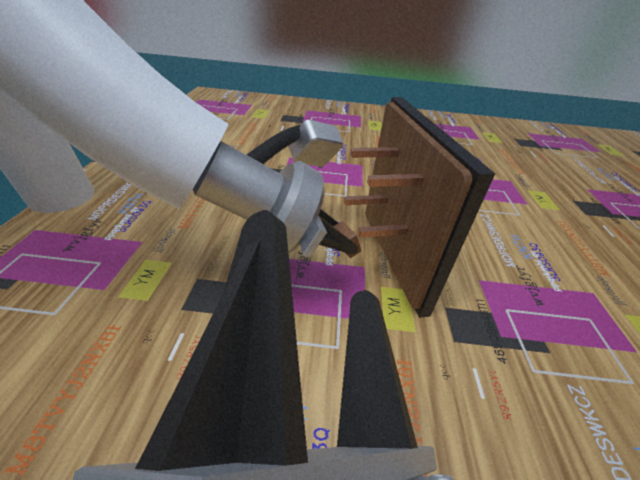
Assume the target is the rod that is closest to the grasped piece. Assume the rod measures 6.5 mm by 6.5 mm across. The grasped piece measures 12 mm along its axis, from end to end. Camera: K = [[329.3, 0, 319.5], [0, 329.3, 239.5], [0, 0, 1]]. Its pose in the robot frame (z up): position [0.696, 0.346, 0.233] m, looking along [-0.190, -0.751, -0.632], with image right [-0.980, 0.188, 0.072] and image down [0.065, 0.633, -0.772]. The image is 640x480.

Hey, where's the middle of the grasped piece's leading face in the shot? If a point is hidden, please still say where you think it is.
(351, 236)
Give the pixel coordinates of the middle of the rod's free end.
(358, 232)
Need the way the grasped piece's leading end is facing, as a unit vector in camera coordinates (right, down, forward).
[0.82, -0.54, 0.17]
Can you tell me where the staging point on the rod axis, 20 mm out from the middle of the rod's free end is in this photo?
(336, 233)
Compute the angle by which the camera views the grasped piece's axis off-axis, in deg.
75 degrees
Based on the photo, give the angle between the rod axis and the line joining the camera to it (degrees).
72 degrees
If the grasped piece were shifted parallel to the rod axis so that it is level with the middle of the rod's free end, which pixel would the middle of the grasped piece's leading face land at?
(360, 235)
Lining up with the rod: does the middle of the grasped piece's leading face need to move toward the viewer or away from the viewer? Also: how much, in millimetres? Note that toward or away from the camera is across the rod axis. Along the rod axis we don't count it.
Can't tell exactly from this view: probably between 2.0 mm toward and 10.0 mm away. I'd look again from closer, or from another side.
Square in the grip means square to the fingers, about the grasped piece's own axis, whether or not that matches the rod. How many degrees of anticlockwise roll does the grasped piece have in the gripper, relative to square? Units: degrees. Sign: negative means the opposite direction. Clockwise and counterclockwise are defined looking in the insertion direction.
-16
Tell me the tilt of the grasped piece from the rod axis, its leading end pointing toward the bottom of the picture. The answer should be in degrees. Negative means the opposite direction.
-29
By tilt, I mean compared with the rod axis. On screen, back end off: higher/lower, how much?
Lower, 29°
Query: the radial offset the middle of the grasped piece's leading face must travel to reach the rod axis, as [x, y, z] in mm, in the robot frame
[0.0, -4.0, 0.3]
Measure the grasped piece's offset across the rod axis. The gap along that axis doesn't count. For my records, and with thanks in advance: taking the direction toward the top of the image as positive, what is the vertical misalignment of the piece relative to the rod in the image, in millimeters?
-2.8 mm
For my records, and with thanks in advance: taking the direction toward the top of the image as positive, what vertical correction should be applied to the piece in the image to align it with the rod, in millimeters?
+2.8 mm
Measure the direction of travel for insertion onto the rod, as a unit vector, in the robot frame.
[-1.00, 0.00, 0.00]
